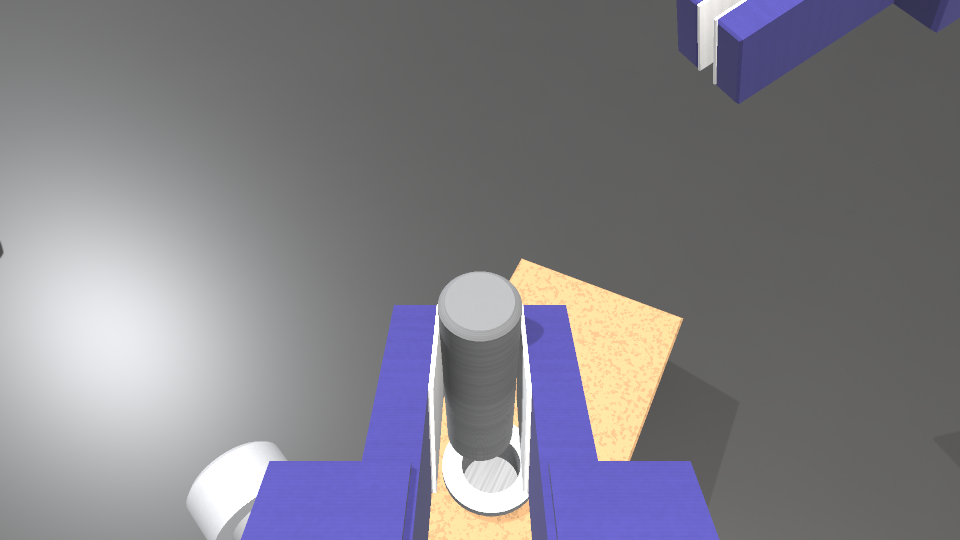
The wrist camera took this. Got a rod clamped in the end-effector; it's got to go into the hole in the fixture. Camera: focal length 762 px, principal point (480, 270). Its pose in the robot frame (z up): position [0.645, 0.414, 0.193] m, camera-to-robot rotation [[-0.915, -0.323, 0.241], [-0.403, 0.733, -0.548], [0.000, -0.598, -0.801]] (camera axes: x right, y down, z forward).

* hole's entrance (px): (491, 464)
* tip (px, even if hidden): (479, 432)
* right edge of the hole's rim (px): (520, 464)
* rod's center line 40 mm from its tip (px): (479, 329)
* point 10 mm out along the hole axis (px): (491, 446)
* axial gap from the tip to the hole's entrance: 2.19 cm
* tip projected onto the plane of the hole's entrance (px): (480, 473)
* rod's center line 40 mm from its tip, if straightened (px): (479, 329)
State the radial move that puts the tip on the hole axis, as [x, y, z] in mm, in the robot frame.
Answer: [-1.5, -3.0, 0.0]
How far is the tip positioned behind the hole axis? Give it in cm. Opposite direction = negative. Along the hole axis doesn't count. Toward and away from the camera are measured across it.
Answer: -0.22
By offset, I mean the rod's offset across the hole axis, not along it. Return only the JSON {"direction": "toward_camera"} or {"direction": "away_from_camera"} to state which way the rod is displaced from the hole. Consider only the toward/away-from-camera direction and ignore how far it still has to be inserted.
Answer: {"direction": "toward_camera"}
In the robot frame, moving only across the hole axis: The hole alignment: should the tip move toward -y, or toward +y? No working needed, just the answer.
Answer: -y
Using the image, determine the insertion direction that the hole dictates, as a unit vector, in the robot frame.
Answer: [0.00, 0.00, -1.00]
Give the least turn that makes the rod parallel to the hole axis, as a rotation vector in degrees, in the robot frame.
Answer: [0, 0, 0]
